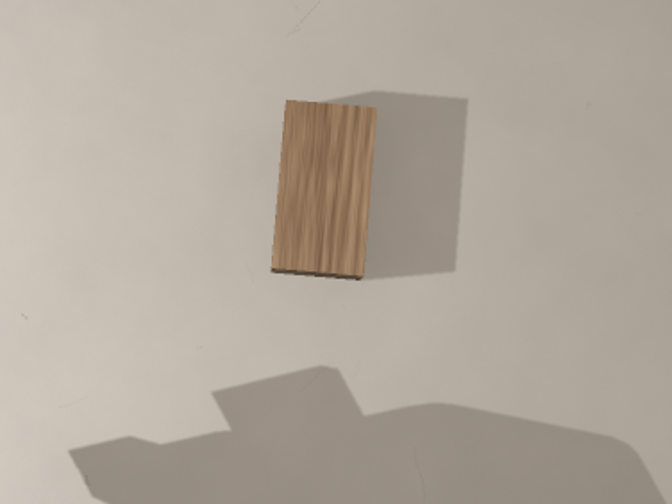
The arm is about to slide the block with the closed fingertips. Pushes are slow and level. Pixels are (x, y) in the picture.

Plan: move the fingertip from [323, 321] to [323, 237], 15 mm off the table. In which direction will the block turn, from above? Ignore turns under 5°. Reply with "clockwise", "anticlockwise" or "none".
none
